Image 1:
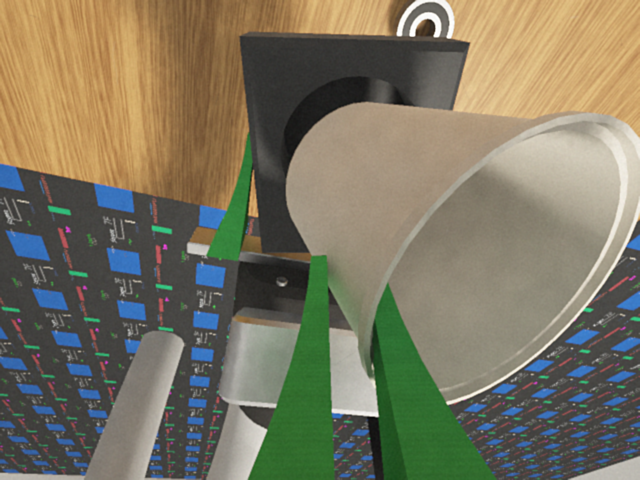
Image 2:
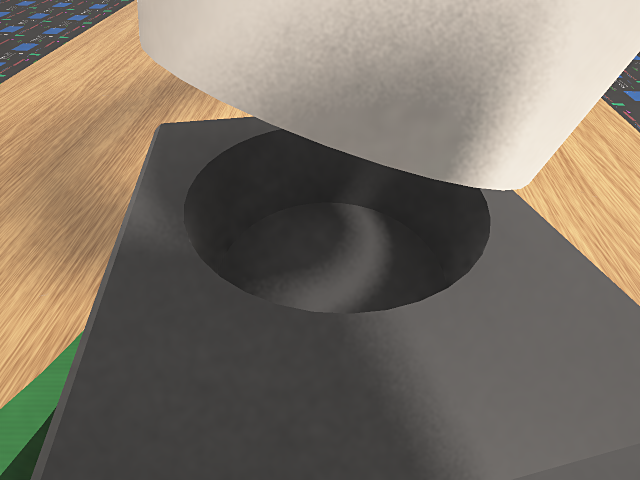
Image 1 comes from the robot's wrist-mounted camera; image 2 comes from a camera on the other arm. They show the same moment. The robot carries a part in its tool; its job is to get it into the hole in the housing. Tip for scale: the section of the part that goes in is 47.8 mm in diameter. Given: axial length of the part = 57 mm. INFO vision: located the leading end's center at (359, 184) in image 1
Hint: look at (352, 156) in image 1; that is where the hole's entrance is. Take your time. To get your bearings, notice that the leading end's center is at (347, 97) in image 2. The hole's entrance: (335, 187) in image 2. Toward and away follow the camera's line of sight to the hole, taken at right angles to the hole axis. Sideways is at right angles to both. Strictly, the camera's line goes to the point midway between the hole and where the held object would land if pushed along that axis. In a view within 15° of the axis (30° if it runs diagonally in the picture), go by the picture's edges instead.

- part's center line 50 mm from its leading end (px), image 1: (482, 270)
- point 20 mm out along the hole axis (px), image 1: (361, 181)
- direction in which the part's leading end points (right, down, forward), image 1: [-0.36, -0.47, 0.81]
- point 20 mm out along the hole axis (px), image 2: (342, 60)
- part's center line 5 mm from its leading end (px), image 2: (362, 55)
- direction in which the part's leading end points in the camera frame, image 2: [-0.30, 0.79, 0.53]
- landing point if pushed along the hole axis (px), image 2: (340, 197)
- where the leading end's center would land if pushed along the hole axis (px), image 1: (352, 163)
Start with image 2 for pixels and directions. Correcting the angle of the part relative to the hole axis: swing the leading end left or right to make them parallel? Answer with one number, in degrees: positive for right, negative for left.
16
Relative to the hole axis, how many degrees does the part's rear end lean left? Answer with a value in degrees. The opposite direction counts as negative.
-16
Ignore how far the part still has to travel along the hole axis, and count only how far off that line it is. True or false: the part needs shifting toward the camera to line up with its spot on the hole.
False
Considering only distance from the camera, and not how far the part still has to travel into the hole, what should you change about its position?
Move it farther from the camera
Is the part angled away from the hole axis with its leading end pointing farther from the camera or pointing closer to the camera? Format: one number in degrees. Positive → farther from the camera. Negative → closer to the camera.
-12
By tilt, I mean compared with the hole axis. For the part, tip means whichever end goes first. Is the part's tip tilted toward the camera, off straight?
Yes.
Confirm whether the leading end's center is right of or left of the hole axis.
right
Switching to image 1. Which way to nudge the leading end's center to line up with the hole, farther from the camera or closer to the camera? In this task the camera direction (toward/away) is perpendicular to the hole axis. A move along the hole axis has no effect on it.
closer
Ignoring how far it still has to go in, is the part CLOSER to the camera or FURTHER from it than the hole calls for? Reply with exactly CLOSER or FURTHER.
FURTHER
